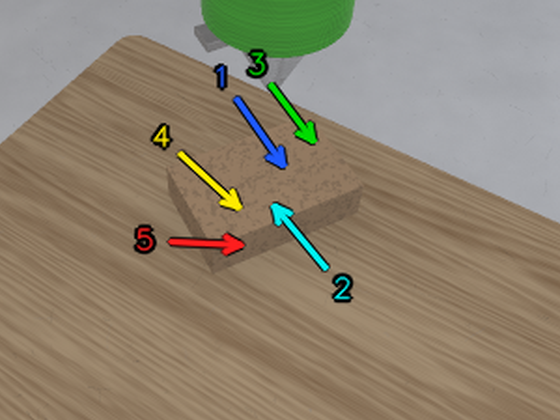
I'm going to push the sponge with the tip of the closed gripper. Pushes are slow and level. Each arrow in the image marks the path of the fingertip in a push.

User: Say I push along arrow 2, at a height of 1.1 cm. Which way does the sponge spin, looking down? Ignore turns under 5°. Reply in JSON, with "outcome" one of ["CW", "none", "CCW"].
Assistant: {"outcome": "none"}
